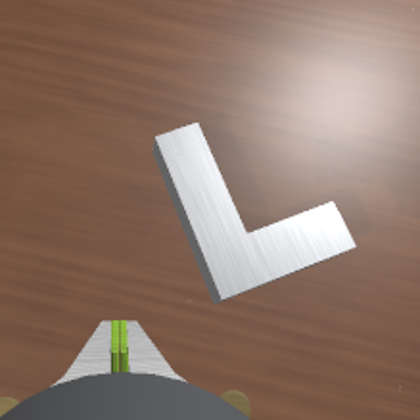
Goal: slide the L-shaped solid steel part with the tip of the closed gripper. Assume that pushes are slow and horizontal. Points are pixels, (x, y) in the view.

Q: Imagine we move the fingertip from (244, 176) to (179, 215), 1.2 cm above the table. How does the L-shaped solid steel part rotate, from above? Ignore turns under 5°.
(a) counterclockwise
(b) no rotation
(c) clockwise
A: a

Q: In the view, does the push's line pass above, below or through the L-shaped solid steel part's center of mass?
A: Above it

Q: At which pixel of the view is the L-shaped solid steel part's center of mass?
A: (236, 223)

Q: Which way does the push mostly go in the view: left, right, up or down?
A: left
